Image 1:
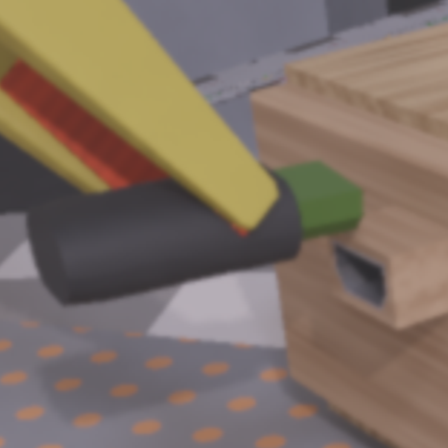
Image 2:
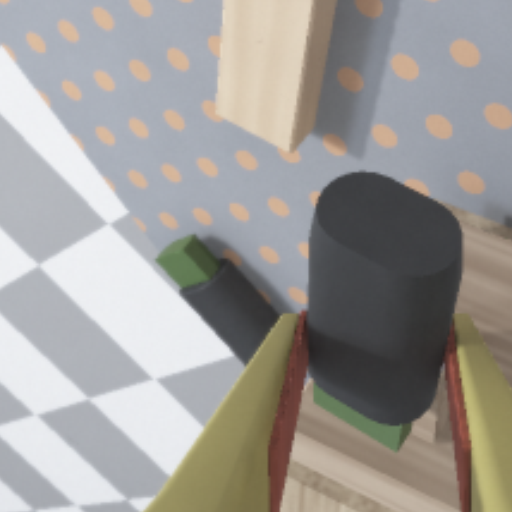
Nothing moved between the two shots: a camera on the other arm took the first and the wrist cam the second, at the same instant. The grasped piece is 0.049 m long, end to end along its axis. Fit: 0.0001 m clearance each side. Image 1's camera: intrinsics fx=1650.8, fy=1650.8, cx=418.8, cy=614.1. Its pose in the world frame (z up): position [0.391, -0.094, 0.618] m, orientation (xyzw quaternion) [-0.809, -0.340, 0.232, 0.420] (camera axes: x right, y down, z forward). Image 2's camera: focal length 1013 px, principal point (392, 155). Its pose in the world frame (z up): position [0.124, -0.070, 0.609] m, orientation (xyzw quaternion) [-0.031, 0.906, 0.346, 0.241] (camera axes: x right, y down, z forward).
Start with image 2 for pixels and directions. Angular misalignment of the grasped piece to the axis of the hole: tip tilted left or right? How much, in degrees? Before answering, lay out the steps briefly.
Tip at (366, 410)
30 mm back along its center line: (379, 306)
If it were straight, that would be at (368, 292)
The difference has a component of 11.2 px right
At about 7.31 px/mm, that's 11.2 / 7.31 = 1.5 mm
Its tail end leans asin(1.5 / 30) = 3° that way, so its tip points left
=> Left, 3°
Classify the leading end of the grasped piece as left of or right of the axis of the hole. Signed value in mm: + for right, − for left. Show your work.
Tip at (366, 410), hole at (399, 347)
Gap along the axis ≈ 0.9 mm
Pushed straight in, it lands at (366, 413)
Its miss has a component of 30.0 px left
Scale that way ≈ 6.12 px/mm
Offset = 30.0 / 6.12 = 4.9 mm
=> -4.9
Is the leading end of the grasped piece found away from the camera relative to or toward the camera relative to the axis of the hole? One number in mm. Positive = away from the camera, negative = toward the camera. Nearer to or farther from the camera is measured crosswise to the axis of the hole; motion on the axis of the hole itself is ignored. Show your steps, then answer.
Image 2: tip at (366, 410), hole at (399, 347)
Image 1: tip at (342, 196), hole at (360, 276)
Let g be the gap along the axis, d the offset away from image 2's camera, and s the offset to the right in image 2
s ≈ -4.9 mm
In image 2 it looks -10.0 mm out along the axis: 0.57 g + 0.82 d + 0.02 s = -10.0
In image 1 it looks -1.2 mm out along the axis: 0.89 g - 0.02 d + 0.45 s = -1.2
Solving: g = 0.8 mm, d = -12.7 mm
=> -12.7
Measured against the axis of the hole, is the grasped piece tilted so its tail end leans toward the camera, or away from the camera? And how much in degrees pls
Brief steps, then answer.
If it were straight, the grasped piece would be seen about 32° from end-on
It's seen about 27° from end-on
Its tail end leans 32 - 27 = 5° toward the camera, so its tip points away from the camera
=> Toward, 5°
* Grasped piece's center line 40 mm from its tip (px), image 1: (104, 245)
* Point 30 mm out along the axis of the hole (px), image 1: (197, 329)
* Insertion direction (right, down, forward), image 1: [0.84, -0.36, 0.42]
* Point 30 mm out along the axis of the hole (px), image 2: (405, 228)
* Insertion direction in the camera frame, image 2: [-0.02, 0.72, 0.70]
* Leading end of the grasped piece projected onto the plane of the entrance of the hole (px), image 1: (347, 194)
